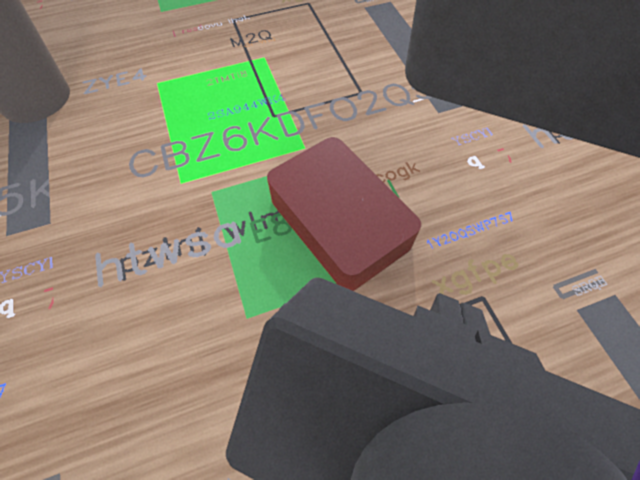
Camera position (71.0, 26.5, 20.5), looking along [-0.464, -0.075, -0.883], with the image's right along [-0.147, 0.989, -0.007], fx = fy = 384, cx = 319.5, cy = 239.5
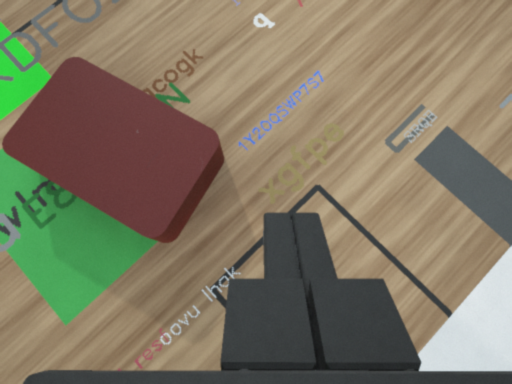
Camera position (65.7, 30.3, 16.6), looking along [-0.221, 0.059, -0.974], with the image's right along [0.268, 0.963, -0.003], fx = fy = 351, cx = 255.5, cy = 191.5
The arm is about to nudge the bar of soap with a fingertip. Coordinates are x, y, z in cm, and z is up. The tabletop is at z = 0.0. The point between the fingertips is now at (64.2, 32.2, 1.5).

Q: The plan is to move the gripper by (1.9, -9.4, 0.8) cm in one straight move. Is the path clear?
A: Yes

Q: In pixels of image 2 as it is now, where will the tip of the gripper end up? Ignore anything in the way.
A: (73, 339)
